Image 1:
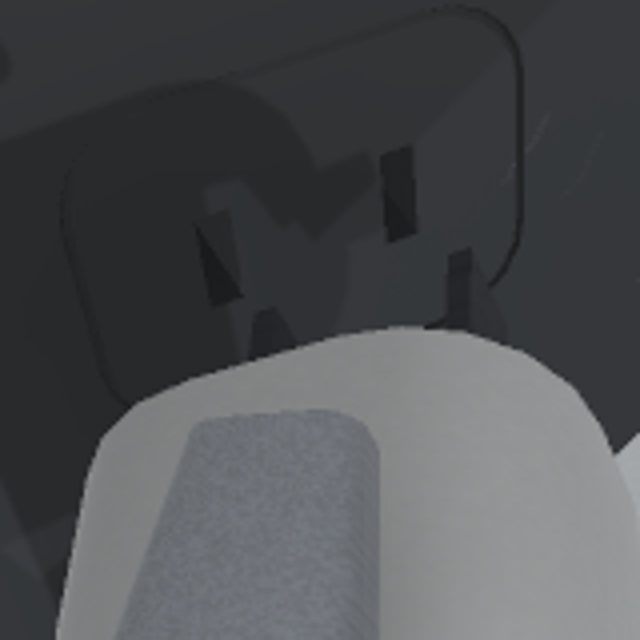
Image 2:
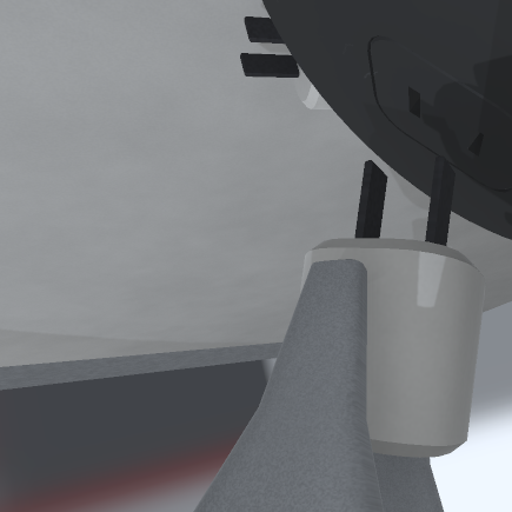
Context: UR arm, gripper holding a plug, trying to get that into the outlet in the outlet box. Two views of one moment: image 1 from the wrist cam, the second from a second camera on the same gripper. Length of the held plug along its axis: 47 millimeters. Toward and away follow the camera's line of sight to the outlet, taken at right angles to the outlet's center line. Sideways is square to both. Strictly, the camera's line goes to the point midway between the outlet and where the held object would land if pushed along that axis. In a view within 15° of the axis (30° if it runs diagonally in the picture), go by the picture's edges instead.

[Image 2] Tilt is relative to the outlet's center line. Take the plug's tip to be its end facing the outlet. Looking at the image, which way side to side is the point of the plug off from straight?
Left

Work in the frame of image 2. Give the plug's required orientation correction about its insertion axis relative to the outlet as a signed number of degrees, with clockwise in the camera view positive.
19°

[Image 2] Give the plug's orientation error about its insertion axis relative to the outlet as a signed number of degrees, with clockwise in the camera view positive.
-19°

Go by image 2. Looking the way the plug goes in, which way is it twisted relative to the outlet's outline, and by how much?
Counterclockwise, 19°
